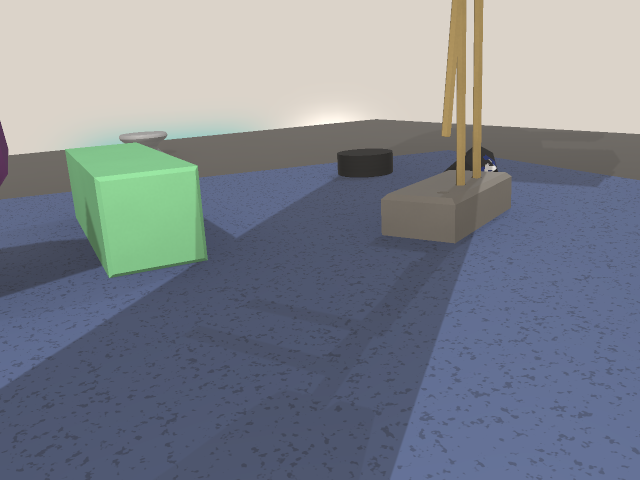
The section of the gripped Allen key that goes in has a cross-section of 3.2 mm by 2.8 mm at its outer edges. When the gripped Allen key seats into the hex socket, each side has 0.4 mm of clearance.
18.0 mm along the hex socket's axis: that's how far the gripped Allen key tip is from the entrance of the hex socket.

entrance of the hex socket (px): (442, 192)
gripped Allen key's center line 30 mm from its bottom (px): (453, 37)
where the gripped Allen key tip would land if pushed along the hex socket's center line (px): (445, 191)
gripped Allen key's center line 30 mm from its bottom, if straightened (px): (445, 38)

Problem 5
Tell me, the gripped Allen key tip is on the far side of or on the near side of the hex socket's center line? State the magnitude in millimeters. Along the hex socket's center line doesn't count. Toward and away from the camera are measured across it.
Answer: far side, 2.1 mm

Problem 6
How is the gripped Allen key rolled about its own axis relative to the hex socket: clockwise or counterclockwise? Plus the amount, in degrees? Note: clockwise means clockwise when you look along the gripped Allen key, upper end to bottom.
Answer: Hard to tell from this view: somewhere between 26.0° clockwise and 20.0° counterclockwise. A closer look or another angle would help.

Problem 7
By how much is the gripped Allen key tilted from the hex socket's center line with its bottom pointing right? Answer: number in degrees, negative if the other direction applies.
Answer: -4.6

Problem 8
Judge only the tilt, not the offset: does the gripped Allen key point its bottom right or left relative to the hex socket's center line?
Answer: left
